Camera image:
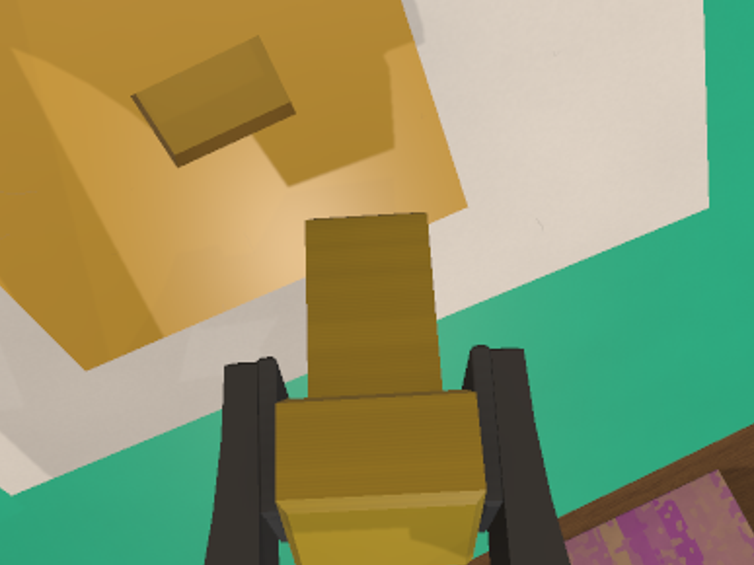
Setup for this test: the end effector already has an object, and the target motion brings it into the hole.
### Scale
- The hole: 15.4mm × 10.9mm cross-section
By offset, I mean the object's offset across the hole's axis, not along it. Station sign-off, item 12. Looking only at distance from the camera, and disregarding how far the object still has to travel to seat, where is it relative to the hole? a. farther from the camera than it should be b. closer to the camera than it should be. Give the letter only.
a
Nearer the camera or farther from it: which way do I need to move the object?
Nearer the camera.
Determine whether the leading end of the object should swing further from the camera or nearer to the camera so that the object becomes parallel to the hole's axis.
further
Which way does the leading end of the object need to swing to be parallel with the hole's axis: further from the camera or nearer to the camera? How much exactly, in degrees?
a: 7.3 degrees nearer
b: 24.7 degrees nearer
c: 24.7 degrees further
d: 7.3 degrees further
d
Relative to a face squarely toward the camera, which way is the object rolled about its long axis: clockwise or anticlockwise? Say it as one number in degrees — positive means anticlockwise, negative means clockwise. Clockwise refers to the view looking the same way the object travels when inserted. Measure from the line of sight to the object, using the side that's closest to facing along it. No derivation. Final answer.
0.0
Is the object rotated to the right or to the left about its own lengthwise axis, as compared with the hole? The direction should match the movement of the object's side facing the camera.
right
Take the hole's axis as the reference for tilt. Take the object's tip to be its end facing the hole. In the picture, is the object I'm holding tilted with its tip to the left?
No
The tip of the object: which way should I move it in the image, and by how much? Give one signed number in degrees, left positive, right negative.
12.5°
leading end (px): [366, 236]
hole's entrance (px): [215, 105]
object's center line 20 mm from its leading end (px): [374, 380]
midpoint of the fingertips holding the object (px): [374, 375]
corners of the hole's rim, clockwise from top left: [130, 96], [258, 34], [296, 113], [177, 168]
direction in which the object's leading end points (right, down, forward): [-0.03, -0.90, 0.44]
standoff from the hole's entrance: 8.8 mm
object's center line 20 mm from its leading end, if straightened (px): [410, 359]
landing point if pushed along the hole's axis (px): [350, 189]
